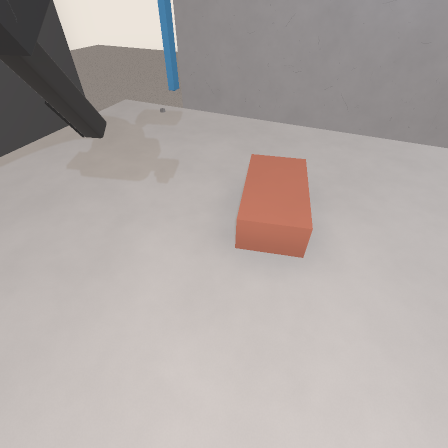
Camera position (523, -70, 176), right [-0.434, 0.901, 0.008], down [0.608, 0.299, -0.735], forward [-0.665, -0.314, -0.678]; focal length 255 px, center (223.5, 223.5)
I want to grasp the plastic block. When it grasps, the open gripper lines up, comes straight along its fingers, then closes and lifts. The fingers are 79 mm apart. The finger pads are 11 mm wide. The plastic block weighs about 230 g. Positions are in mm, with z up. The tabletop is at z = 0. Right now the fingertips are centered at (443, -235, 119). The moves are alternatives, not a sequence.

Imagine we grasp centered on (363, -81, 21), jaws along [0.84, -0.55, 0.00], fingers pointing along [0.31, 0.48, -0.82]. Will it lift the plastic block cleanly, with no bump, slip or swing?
No

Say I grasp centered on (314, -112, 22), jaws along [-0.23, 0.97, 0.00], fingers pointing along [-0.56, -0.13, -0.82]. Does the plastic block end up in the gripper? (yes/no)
yes

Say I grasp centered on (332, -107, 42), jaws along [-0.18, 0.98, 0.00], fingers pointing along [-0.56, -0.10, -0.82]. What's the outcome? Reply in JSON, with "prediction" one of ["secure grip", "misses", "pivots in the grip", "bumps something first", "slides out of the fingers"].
{"prediction": "misses"}
